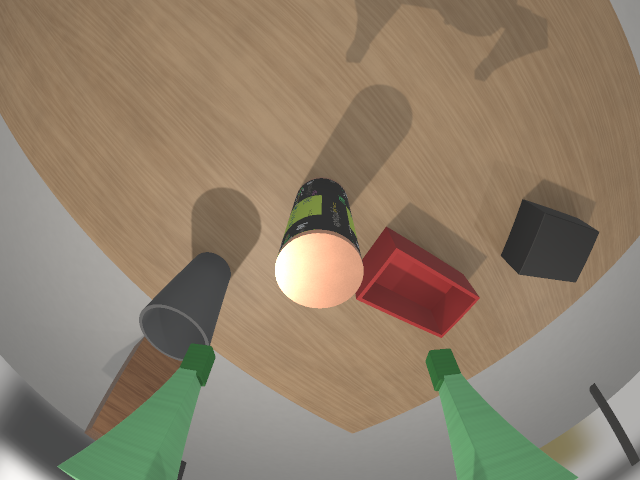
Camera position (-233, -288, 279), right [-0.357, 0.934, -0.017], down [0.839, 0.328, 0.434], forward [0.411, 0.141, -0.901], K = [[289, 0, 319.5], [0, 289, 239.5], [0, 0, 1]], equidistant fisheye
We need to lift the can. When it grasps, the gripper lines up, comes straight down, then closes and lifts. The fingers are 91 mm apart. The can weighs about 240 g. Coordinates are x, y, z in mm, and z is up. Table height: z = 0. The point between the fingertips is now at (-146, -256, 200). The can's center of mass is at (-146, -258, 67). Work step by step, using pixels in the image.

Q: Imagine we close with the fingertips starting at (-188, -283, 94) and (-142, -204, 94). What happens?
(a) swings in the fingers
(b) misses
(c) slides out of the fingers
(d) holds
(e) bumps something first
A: Open fingertips: (308, 177) and (384, 270)
Their height above the table: 94 mm
Way in: clear.
The fingers overlap it by 40 mm from their tips.
They meet a corner or a slope.
That's too steep for friction to hold.
Answer: c
